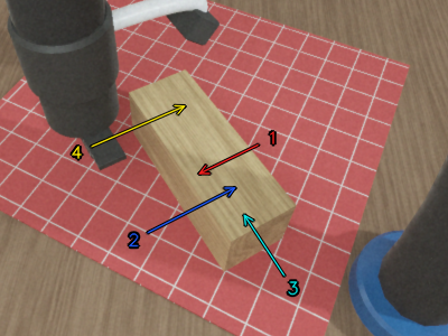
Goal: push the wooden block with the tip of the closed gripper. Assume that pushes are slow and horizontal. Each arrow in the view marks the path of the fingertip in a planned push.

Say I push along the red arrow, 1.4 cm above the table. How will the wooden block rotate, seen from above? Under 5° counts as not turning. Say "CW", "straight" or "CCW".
straight
